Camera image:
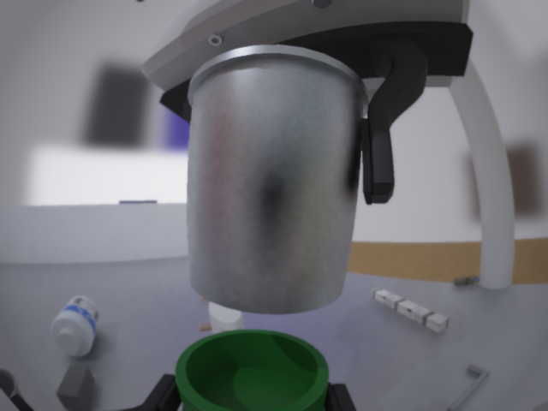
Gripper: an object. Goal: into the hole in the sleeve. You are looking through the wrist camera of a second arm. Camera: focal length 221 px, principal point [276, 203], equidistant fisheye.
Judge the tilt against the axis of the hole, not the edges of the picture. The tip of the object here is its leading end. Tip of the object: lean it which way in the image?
Right
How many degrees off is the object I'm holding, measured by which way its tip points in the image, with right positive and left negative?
-3°
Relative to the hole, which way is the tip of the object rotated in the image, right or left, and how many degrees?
Left, 3 degrees
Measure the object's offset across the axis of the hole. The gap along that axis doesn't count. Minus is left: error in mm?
4 mm
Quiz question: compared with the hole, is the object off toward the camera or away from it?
Toward it
